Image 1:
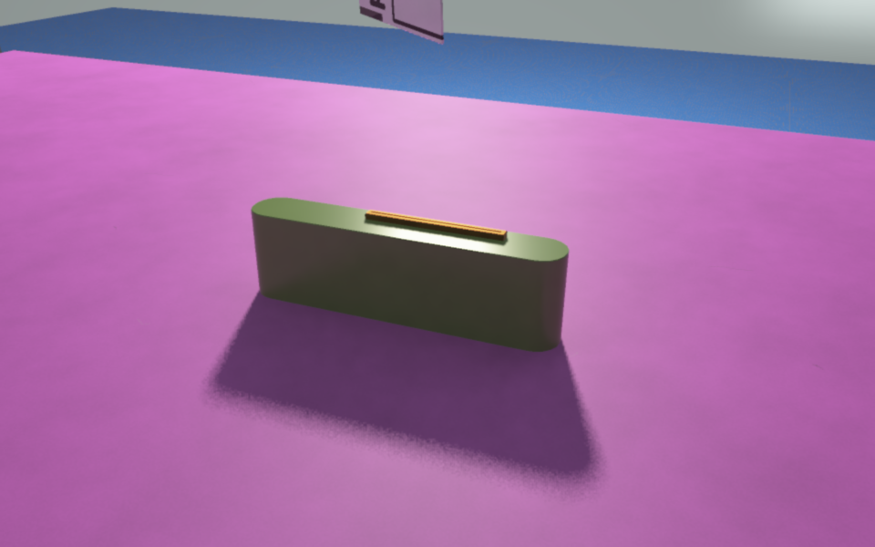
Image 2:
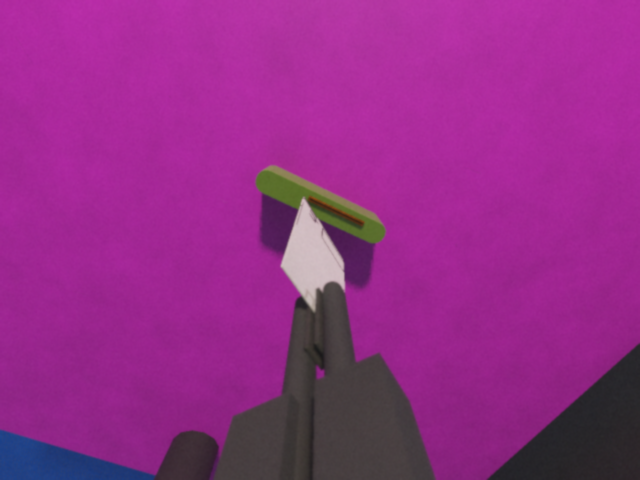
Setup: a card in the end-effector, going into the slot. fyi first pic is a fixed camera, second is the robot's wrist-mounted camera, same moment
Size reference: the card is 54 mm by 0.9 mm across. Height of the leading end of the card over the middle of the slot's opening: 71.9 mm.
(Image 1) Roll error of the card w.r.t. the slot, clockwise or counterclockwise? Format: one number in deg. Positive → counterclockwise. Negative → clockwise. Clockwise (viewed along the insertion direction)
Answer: -35
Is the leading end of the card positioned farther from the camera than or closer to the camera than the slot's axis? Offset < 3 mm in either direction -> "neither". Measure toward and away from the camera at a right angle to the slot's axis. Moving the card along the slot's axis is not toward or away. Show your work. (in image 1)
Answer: Image 1: tip at (399, 27), slot at (434, 221)
Image 2: tip at (324, 230), slot at (336, 211)
Let g be the gap along the axis, d the offset away from image 1's camera, and s the offset to the right in image 1
s ≈ -12.8 mm
In image 1 it looks 68.2 mm out along the axis: 0.92 g + 0.38 d + 0.01 s = 68.2
In image 2 it looks 10.8 mm out along the axis: 0.26 g - 0.93 d + 0.26 s = 10.8
Solving: g = 72.2 mm, d = 5.0 mm
Final answer: farther
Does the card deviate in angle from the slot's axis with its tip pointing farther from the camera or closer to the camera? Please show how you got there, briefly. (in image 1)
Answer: If it were straight, the card would be seen about 81° from end-on
It's seen about 76° from end-on
Its back end leans 81 - 76 = 5° closer to the camera, so its tip points farther from the camera
Final answer: farther
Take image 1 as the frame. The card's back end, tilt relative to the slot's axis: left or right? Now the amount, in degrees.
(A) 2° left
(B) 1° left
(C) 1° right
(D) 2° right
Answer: A
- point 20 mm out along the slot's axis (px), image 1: (434, 172)
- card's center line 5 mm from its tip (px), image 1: (398, 13)
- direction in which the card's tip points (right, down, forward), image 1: [0.03, 0.85, 0.53]
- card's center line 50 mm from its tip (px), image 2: (321, 269)
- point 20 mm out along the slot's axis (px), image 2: (337, 217)
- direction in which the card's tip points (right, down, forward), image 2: [0.05, -0.44, 0.90]
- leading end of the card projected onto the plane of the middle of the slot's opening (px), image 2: (323, 205)
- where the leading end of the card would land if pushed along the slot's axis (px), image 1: (401, 216)
